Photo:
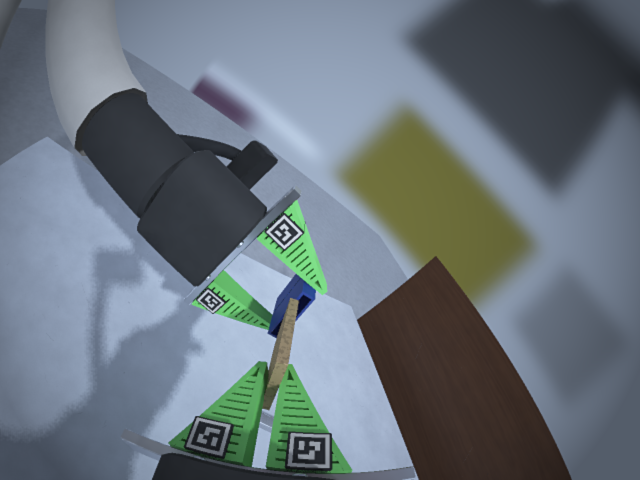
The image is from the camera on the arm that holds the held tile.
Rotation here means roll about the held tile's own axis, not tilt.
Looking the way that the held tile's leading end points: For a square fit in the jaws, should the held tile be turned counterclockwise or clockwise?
Counterclockwise
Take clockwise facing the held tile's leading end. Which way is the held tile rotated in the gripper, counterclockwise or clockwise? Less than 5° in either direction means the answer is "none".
Counterclockwise
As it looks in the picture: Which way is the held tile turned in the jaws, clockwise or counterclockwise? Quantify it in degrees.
16° clockwise
